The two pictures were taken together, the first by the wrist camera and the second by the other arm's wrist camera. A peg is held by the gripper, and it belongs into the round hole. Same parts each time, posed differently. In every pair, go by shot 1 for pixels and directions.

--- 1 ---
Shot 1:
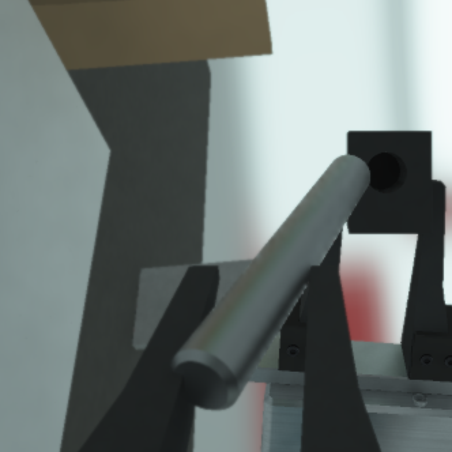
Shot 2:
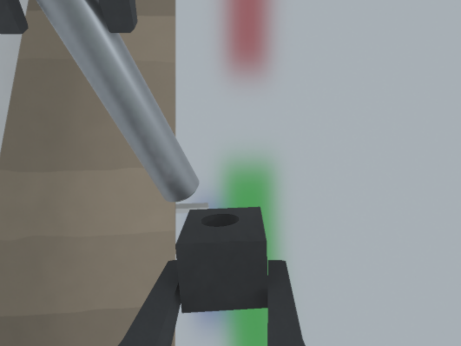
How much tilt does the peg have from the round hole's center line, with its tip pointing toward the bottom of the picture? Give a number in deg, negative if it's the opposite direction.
-21.1
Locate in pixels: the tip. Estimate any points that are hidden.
x=350, y=172
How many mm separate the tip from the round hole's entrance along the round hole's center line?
9.7 mm

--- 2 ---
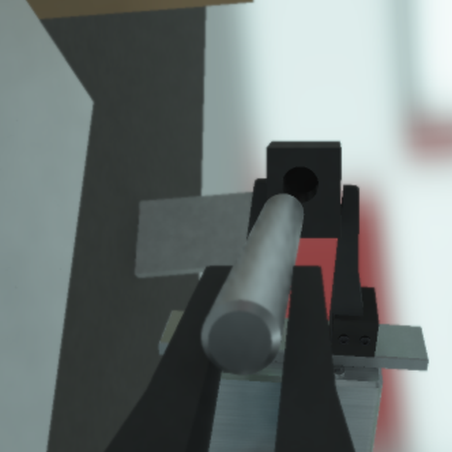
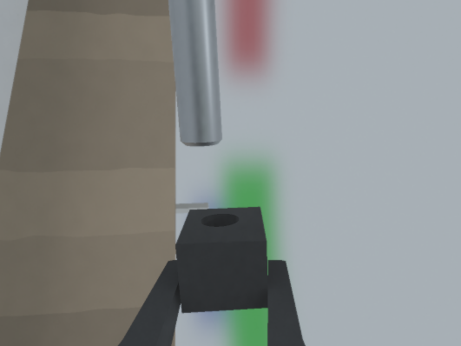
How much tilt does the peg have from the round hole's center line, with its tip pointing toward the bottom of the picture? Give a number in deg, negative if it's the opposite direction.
0.0
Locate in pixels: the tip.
x=283, y=213
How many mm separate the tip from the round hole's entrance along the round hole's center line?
24.7 mm
